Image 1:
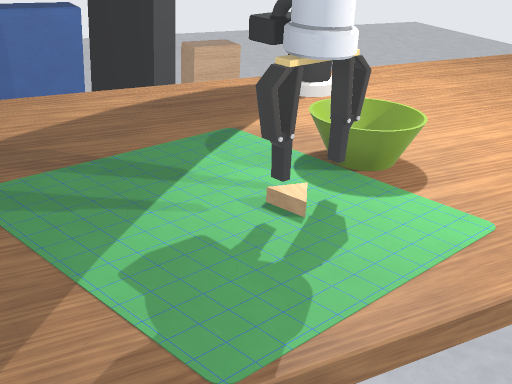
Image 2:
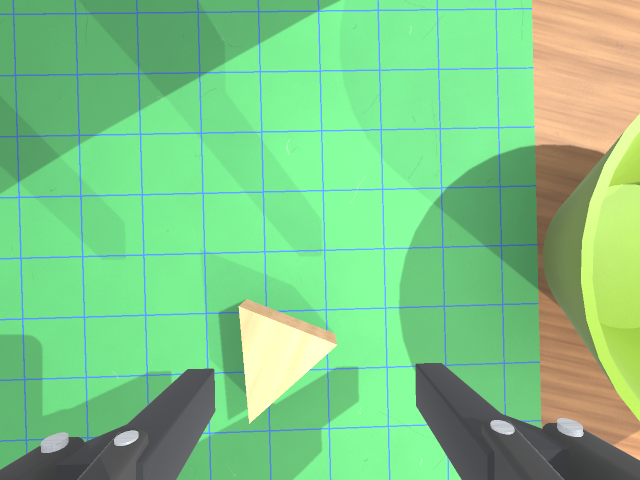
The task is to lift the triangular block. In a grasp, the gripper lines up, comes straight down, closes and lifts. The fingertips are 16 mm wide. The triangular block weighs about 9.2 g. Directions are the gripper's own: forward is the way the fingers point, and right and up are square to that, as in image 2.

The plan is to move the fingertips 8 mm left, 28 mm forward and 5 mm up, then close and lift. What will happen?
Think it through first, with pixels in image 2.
Open fingertips: (215, 348) and (376, 345)
Their height above the table: 8 mm
Way in: clear.
The fingers overlap it by 8 mm from their tips.
Width at the pads: 39 mm
Once gripped, the pads press on it head-on.
Weight: about 9.2 g
Center of mass: (277, 351), 6 mm horizontally from the middle of where it's gripped
The pads can hold that.
Answer: It's held firmly, and lifts cleanly.

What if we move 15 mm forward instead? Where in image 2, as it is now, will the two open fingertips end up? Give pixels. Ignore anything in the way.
(225, 373) and (403, 368)

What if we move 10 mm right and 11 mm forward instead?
(250, 376) and (432, 371)
